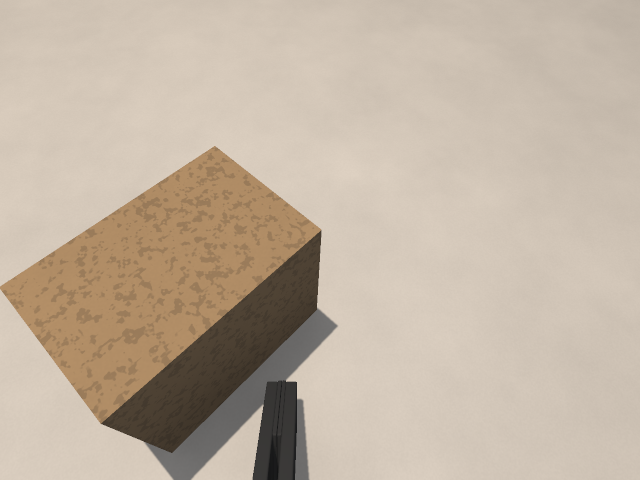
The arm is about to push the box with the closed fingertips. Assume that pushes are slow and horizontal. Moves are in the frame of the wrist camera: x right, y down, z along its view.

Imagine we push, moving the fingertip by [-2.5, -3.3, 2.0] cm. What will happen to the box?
It slides, and turns counterclockwise by about 25° (seen from above).

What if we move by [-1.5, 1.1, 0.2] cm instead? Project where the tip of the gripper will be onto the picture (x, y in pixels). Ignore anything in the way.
[241, 432]
